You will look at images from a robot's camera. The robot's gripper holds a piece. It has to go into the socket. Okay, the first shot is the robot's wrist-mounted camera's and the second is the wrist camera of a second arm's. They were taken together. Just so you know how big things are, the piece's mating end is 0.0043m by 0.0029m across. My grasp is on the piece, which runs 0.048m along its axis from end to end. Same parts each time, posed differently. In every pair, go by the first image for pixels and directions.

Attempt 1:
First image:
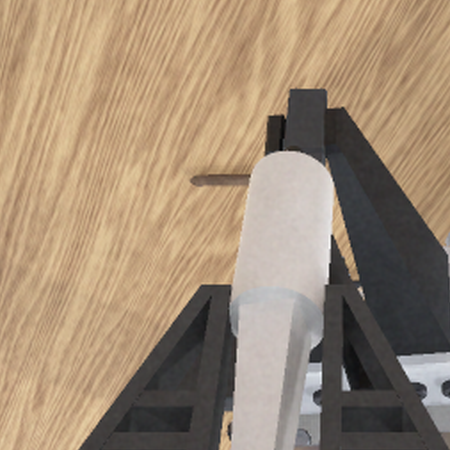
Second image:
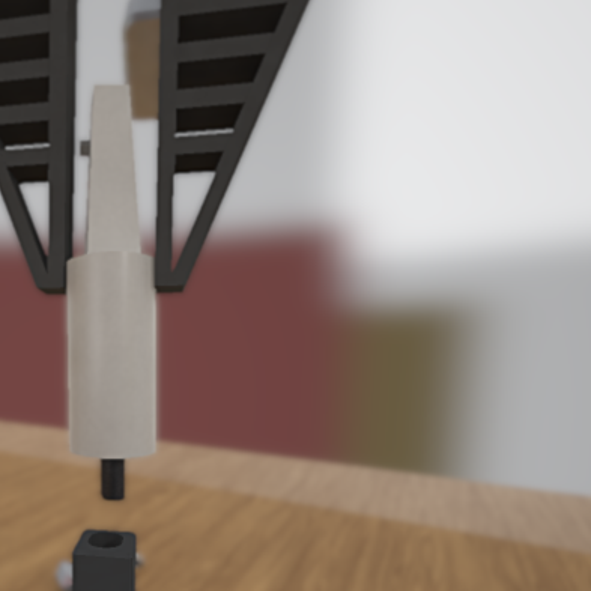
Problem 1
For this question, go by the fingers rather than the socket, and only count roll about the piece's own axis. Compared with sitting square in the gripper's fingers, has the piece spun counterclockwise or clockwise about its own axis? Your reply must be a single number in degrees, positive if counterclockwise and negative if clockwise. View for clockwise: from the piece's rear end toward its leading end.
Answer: 13

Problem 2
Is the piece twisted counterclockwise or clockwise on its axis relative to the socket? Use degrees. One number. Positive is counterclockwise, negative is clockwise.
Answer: 13

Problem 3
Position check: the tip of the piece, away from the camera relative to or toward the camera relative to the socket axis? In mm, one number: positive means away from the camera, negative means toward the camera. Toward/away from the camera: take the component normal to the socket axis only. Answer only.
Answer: -9.8

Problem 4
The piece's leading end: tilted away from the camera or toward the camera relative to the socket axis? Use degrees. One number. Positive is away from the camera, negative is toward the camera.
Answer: -1

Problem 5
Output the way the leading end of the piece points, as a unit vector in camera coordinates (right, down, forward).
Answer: [0.03, -0.66, 0.75]

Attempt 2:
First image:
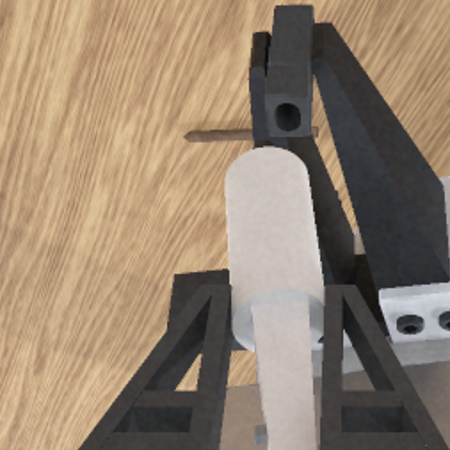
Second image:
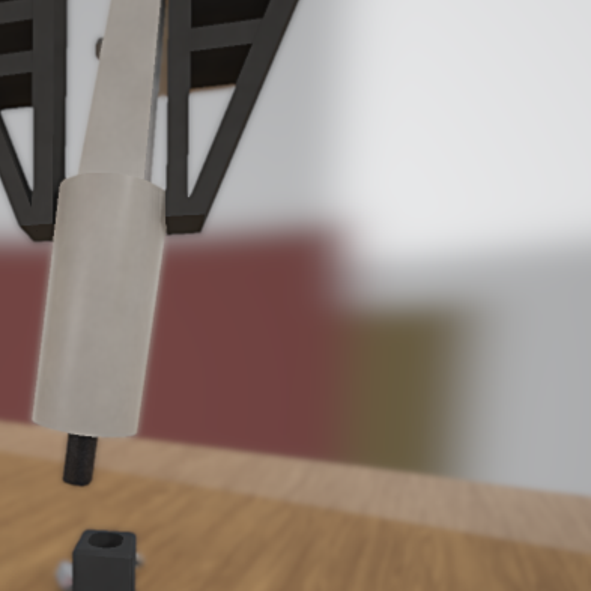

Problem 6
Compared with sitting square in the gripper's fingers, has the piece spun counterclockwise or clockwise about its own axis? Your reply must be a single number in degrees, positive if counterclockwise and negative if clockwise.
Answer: -2

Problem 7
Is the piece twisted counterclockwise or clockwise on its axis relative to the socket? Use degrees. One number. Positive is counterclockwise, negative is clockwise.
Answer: -2

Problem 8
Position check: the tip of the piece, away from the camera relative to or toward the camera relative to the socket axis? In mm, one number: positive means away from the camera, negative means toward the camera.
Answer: 1.2

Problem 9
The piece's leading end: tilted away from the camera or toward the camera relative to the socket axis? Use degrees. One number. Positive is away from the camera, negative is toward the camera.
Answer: -1

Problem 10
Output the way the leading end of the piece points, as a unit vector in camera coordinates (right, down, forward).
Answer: [-0.13, -0.69, 0.71]
